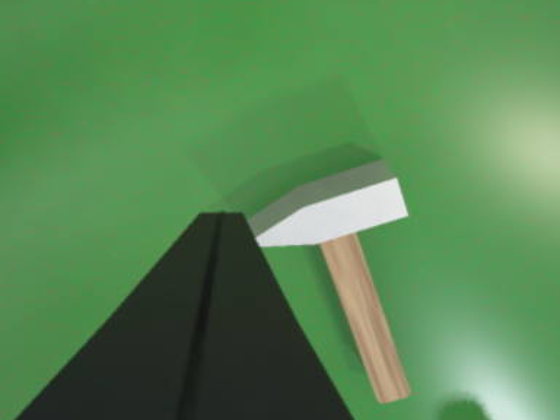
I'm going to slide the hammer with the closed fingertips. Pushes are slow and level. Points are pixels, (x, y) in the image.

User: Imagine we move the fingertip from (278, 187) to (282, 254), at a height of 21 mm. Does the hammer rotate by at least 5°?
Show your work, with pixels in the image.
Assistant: In the image, it goes mostly down.
The center of mass is at (335, 215). Projected to the push's height, it's at (337, 221).
The push's line passes left of the center of mass.
Pushing down, left of the center of mass, turns it counterclockwise.
Answer: Yes.
